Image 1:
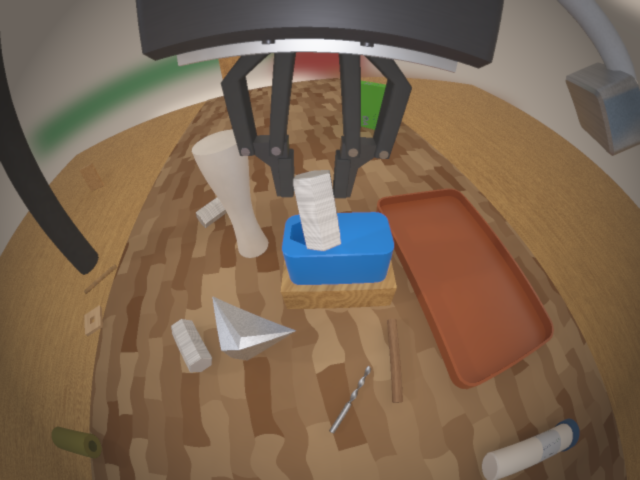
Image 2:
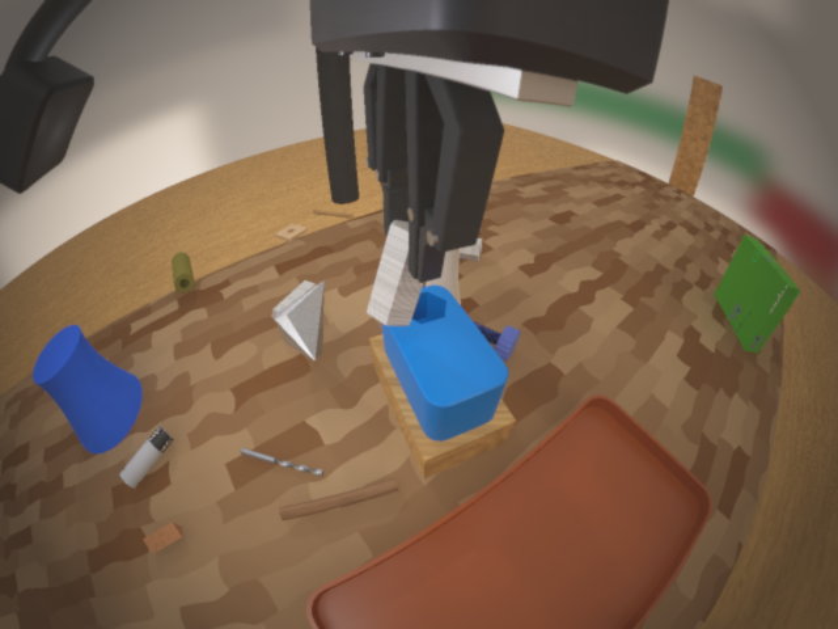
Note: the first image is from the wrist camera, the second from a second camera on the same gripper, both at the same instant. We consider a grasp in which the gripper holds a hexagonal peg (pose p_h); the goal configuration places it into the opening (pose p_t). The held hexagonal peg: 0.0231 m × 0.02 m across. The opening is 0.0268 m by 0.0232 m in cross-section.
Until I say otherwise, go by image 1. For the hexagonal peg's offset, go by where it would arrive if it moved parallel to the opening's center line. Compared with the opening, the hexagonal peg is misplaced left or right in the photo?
Right

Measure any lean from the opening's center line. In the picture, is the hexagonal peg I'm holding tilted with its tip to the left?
No

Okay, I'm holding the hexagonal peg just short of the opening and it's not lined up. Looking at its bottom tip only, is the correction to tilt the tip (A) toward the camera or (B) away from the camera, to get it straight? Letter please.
B

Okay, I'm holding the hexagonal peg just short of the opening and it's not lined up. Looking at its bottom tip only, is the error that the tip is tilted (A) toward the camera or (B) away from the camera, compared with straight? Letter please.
A

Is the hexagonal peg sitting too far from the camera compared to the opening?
No

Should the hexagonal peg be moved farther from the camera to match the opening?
Yes
